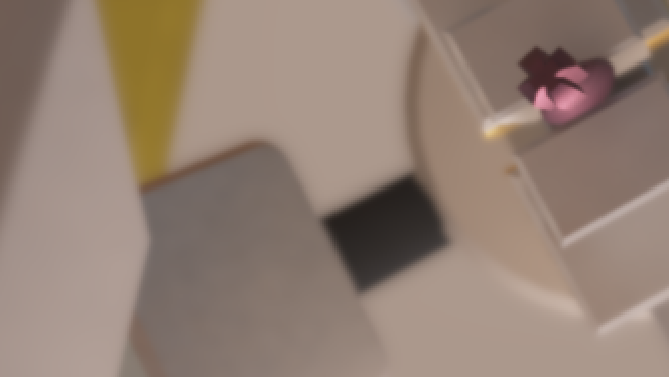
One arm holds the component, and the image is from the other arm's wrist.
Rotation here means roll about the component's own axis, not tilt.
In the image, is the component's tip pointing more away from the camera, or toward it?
Toward
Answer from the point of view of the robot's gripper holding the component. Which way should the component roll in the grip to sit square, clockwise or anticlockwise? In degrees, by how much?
14.0 degrees anticlockwise
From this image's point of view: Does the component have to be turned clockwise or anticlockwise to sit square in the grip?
Clockwise
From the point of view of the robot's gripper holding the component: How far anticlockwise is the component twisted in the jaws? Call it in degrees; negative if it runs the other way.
-14.0
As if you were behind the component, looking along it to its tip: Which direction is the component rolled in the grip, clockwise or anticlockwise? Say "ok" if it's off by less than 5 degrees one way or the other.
Clockwise
